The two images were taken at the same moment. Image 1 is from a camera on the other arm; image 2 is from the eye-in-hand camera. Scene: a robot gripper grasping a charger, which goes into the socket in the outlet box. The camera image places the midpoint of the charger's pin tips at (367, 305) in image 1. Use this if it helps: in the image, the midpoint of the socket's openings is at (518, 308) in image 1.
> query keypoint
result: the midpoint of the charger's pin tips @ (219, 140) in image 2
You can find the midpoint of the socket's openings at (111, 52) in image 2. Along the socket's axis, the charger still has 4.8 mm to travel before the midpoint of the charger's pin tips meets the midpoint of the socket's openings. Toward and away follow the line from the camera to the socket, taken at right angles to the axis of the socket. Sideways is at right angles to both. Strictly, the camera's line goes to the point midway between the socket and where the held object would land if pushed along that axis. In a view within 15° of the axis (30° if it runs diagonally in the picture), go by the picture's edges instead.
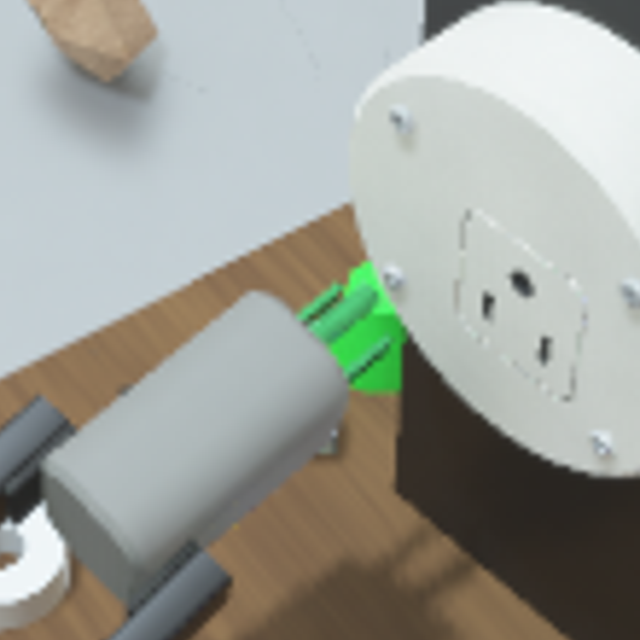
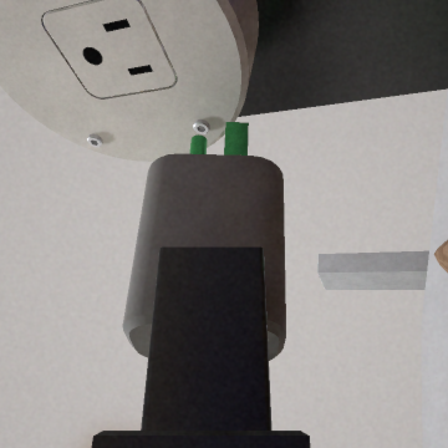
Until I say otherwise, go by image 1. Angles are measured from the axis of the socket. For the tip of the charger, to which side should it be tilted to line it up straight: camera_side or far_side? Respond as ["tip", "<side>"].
["tip", "far_side"]

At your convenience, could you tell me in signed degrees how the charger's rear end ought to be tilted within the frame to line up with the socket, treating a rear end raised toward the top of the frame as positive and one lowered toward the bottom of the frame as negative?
+4°

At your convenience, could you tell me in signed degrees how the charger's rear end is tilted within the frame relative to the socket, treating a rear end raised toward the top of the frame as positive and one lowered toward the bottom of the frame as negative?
-4°

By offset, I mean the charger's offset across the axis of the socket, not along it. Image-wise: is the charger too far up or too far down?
Too far up

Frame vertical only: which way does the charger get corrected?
Toward the bottom

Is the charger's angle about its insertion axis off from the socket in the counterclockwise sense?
No.

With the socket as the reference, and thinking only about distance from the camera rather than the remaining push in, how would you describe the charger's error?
Further from the camera than the target

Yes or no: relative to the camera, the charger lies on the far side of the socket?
Yes
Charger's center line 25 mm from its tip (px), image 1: (261, 393)
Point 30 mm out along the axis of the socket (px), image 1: (385, 409)
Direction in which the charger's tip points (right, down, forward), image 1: [0.72, -0.63, 0.29]
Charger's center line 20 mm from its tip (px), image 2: (215, 193)
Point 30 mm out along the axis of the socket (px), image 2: (76, 137)
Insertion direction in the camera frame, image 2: [0.16, -0.88, 0.45]
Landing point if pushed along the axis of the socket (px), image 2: (222, 128)
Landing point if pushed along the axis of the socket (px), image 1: (387, 291)
